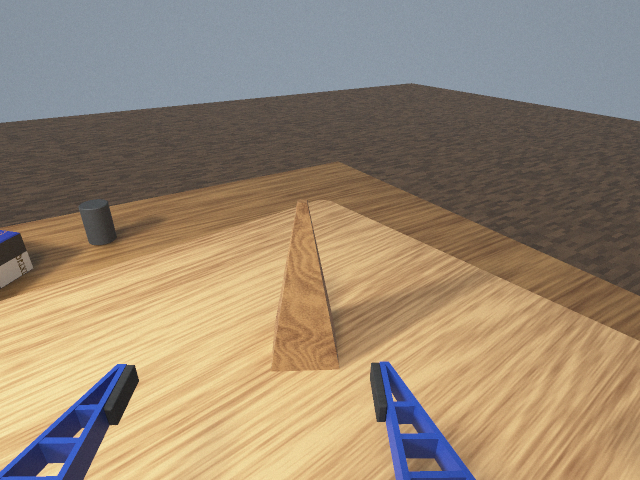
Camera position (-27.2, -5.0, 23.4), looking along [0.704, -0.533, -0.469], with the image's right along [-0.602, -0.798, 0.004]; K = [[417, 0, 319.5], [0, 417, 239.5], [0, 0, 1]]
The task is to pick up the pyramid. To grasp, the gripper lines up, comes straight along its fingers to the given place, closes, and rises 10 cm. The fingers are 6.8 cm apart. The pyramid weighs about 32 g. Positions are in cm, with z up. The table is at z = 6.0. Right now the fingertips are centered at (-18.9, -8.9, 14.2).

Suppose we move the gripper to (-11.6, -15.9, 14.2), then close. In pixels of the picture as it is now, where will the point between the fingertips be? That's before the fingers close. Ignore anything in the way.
(305, 223)

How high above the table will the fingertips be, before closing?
8.2 cm

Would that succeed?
Yes.

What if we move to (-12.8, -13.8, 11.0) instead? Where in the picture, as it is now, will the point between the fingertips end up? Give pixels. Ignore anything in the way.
(285, 300)

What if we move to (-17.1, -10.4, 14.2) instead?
(265, 321)

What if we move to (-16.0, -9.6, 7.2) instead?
(246, 445)

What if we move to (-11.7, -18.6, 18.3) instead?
(350, 134)

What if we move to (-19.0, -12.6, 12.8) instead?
(351, 355)

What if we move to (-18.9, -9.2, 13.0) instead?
(265, 396)

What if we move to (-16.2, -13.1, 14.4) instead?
(314, 277)
